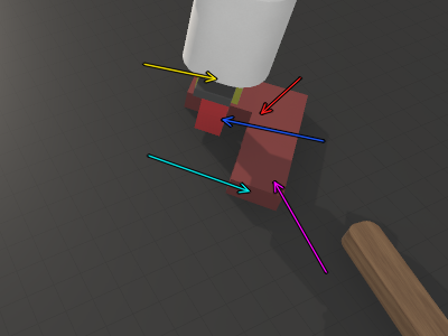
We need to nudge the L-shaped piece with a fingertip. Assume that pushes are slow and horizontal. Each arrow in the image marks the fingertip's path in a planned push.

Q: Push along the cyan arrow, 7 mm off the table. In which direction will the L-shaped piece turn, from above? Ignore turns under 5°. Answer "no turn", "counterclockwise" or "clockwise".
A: counterclockwise
